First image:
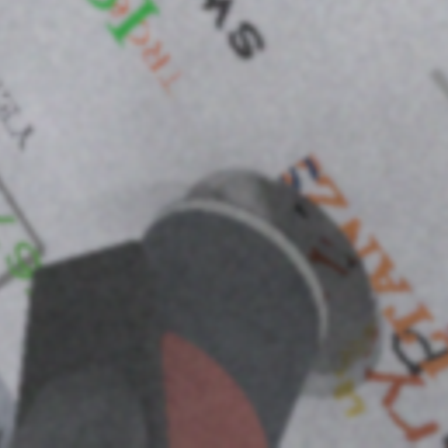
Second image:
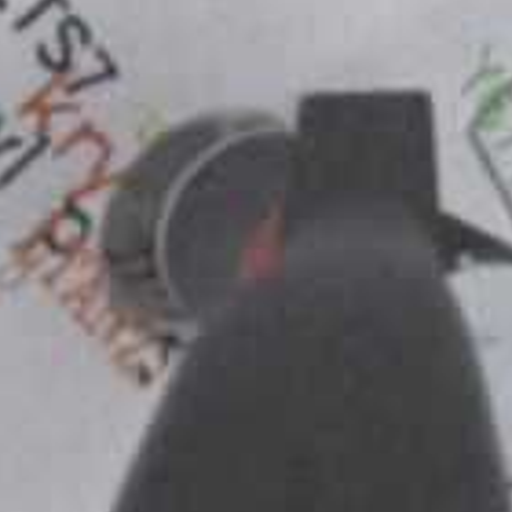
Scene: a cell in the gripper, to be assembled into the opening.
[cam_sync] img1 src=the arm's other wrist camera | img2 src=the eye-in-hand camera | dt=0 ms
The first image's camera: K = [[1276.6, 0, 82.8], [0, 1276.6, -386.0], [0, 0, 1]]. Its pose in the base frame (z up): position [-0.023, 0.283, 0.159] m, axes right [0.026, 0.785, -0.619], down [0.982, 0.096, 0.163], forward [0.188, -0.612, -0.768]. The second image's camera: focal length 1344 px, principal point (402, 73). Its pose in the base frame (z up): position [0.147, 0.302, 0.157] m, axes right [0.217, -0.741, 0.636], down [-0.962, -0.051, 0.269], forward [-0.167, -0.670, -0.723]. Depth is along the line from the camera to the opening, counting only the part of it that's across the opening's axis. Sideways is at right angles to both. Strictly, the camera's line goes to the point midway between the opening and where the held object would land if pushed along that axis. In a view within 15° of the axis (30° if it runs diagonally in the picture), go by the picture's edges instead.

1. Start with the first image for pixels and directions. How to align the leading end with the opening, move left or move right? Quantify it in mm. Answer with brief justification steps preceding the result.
Leading end at (232, 282), opening at (274, 282)
Gap along the axis ≈ 2.5 mm
Pushed straight in, it lands at (242, 272)
Its miss has a component of 30.4 px left
Scale that way ≈ 8.3 px/mm
Offset = 30.4 / 8.3 = 3.7 mm
Answer: Right, 3.7 mm
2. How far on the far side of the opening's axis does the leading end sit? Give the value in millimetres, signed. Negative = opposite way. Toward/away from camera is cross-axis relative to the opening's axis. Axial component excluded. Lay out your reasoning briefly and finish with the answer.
The first image: leading end at (232, 282), opening at (274, 282)
The second image: leading end at (255, 229), opening at (211, 228)
Let g be the gap along the axis, d the offset away from the first image's camera, and s the offset to the right in the first image
s ≈ -3.7 mm
In the first image it looks 4.0 mm out along the axis: 0.73 g + 0.68 d + 0.01 s = 4.0
In the second image it looks -2.9 mm across the axis (down is positive): -1.0 d - 0.08 s = -2.9
Solving: g = 2.6 mm, d = 3.2 mm
Answer: 3.2
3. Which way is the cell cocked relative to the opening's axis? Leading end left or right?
Left
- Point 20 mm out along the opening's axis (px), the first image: (190, 376)
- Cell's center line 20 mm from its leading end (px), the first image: (173, 398)
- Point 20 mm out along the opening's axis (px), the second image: (306, 291)
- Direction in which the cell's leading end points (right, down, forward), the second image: [-0.50, -0.19, 0.85]
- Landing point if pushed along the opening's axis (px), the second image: (244, 222)
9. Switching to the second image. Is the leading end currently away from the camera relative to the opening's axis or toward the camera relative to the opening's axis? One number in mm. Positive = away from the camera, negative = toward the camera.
3.9
